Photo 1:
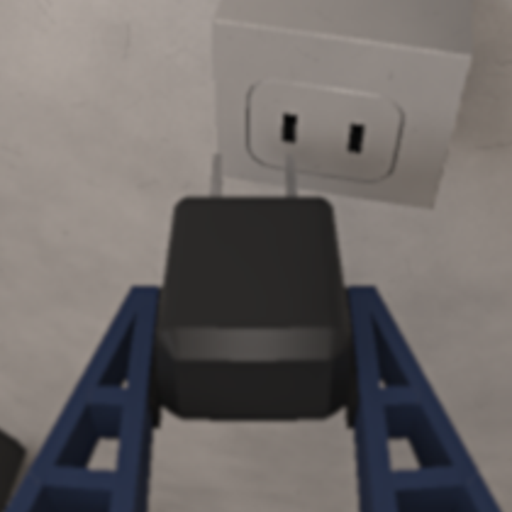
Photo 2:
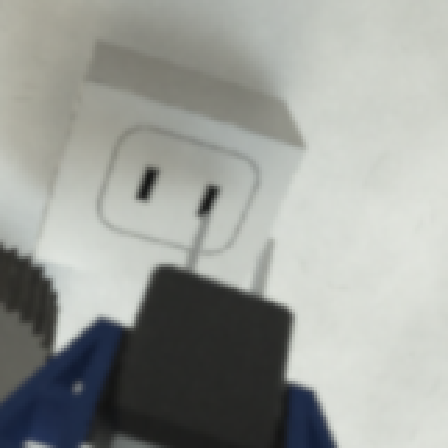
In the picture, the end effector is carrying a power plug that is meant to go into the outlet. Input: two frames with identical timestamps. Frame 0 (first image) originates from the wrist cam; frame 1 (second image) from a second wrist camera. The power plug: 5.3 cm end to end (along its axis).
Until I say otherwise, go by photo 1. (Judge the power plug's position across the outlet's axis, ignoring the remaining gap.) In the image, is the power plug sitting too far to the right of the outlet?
No

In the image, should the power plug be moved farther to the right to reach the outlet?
Yes

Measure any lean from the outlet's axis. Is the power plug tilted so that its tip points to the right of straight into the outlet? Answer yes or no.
no

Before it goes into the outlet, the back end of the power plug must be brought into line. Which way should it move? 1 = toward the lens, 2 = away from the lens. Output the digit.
2
